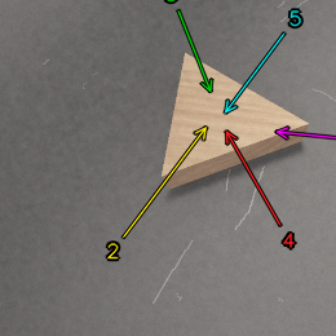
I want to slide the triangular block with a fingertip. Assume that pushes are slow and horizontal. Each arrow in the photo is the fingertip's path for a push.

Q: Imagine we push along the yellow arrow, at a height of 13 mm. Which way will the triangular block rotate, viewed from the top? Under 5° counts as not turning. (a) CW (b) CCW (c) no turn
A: a
